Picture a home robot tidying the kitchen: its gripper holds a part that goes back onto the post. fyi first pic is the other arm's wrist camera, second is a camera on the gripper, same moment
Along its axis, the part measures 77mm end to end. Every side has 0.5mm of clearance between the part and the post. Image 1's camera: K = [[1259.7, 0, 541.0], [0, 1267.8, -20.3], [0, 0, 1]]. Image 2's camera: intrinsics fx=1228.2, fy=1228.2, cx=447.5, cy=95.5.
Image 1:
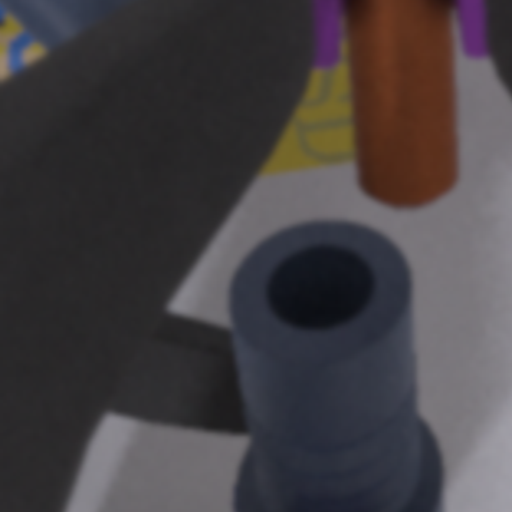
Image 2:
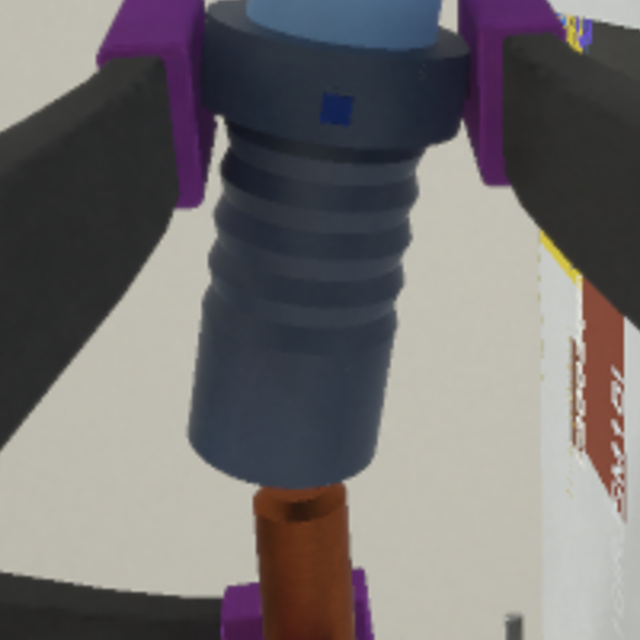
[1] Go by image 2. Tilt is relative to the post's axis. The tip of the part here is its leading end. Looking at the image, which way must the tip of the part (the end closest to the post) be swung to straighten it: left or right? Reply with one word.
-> right

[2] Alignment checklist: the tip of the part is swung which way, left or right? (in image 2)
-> left

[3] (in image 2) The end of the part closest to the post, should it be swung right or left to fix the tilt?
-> It should be swung right.

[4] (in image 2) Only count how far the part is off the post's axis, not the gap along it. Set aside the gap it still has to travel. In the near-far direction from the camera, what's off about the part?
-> It's too near the camera.

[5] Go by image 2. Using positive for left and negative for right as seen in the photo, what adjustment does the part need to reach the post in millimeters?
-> -2 mm

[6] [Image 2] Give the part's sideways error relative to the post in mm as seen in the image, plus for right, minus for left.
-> -2 mm
